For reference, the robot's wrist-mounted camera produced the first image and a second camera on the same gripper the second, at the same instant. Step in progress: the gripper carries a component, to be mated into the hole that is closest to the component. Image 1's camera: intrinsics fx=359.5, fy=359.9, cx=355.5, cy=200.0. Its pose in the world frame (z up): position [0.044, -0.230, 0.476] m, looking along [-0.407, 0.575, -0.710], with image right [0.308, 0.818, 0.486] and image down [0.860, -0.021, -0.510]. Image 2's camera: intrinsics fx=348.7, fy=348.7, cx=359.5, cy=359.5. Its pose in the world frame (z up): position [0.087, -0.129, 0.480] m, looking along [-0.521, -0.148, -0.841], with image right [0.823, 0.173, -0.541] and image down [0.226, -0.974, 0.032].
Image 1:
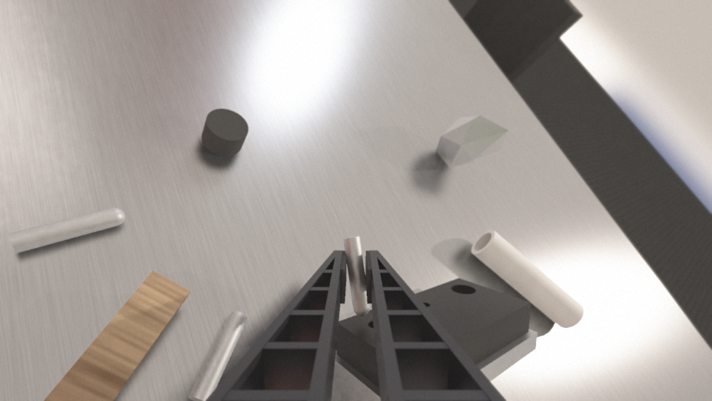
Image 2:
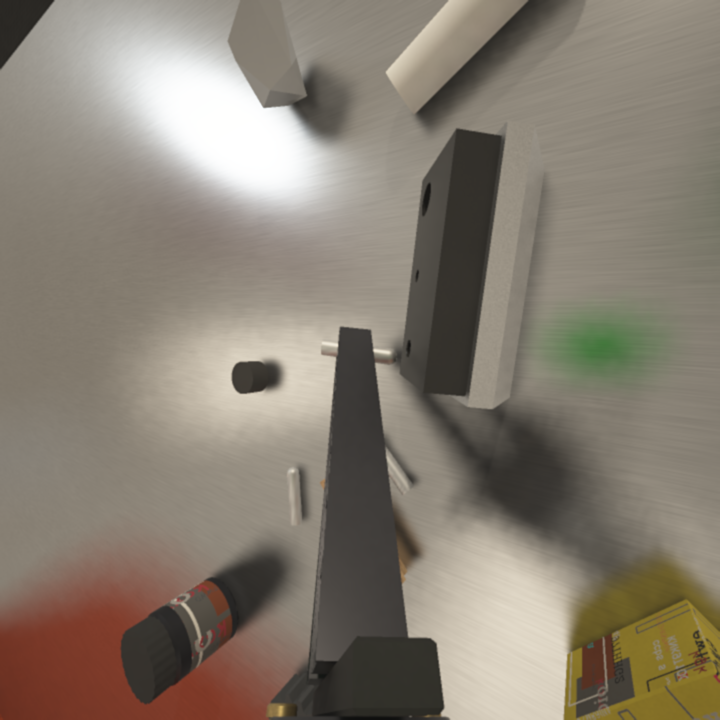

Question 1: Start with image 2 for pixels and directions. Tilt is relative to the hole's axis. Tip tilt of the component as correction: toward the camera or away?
As correction, the tip should be tilted 15° away from the camera.
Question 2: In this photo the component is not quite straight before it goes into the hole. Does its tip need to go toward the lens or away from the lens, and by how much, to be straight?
Away from the lens, 15°
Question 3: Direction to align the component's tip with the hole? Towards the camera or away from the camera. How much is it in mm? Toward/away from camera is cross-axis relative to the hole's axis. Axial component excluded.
towards, 4 mm
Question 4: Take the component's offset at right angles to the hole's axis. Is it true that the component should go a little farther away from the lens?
No
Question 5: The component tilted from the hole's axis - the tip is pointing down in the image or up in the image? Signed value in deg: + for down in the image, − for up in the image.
+2
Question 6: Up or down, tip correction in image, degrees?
Up 2°
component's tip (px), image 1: [362, 315]
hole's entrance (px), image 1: [376, 323]
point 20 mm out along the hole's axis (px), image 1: [377, 275]
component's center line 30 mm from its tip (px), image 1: [351, 240]
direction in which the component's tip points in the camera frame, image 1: [0.14, 0.99, -0.08]
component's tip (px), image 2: [396, 357]
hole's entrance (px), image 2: [408, 348]
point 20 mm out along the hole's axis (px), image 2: [358, 343]
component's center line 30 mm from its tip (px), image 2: [326, 347]
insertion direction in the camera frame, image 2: [0.99, 0.10, 0.09]
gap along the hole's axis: 3 mm
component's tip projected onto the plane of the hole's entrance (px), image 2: [405, 358]
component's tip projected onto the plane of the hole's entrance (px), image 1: [362, 323]
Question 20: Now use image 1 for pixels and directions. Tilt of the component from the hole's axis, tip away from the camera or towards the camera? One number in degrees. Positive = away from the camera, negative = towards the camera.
-13
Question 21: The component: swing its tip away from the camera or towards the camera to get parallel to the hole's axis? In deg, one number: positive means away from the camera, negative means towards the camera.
+13
